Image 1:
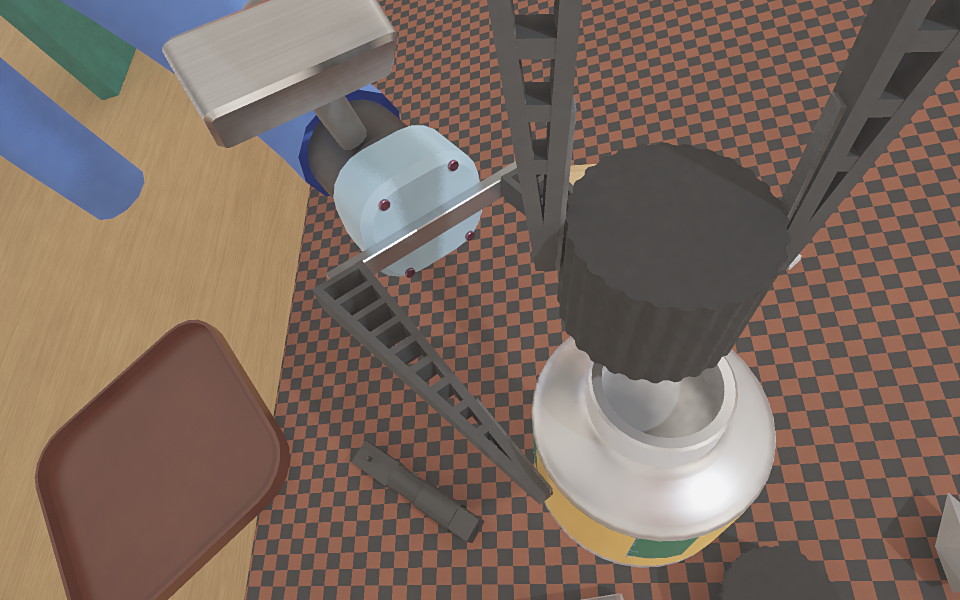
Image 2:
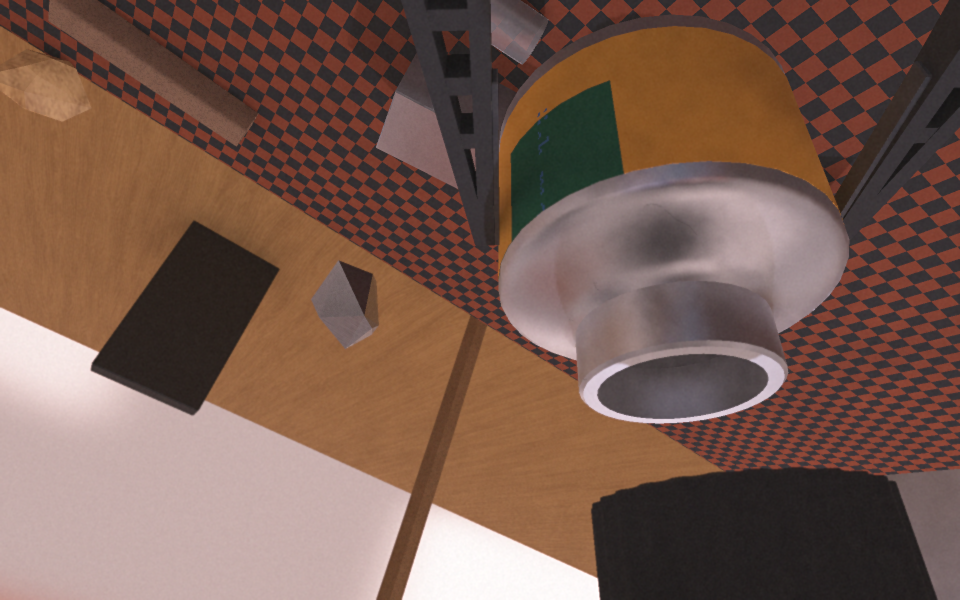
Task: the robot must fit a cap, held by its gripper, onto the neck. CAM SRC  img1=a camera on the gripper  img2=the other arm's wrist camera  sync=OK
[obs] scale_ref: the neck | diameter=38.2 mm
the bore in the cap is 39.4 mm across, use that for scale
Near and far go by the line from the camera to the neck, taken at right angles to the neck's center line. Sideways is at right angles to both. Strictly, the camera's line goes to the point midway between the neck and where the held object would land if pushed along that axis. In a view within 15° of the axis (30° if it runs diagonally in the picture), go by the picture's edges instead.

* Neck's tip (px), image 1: x=662, y=380
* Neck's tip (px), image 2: x=679, y=390
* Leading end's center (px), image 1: x=647, y=301
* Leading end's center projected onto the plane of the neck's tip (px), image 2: x=704, y=364
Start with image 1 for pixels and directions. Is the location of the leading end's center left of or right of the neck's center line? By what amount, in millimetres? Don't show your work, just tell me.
9 mm left
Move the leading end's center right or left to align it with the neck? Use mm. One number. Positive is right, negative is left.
+9
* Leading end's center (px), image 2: x=732, y=502
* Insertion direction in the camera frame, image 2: [0.02, -0.85, 0.53]
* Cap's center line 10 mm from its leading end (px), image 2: x=747, y=574
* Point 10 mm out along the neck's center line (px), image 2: x=688, y=441
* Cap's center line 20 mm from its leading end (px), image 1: x=664, y=249
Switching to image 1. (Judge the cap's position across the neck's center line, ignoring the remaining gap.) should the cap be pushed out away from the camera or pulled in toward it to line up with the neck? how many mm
pulled in toward the camera, 7 mm
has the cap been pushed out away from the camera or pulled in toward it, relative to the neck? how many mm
pushed out away from the camera, 7 mm
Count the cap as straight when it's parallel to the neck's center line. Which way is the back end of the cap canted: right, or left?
It's canted right.
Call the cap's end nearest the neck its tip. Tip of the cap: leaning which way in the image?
Left
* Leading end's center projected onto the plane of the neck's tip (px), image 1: x=635, y=348
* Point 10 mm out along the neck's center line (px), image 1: x=668, y=363
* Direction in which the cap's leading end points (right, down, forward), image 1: [0.06, 0.55, 0.84]
